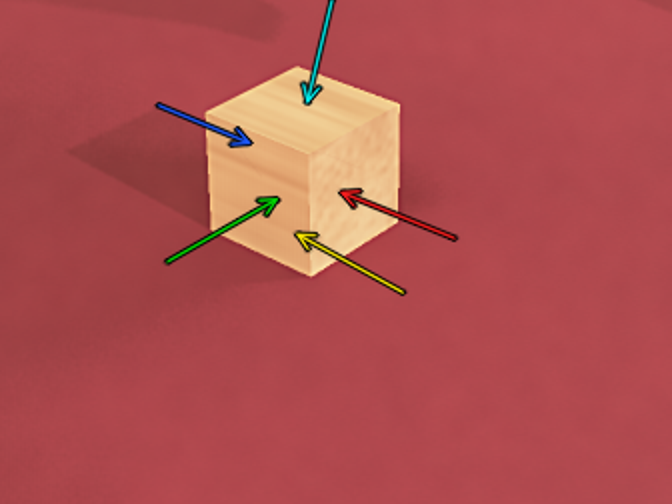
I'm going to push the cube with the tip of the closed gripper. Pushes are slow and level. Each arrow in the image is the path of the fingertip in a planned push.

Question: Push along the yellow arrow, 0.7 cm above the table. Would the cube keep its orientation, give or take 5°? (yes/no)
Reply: no

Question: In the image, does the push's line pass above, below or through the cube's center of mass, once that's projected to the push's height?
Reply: Below it

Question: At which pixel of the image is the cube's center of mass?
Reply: [303, 168]

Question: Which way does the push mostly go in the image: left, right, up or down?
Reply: left

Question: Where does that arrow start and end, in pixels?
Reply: From [403, 292] to [298, 234]
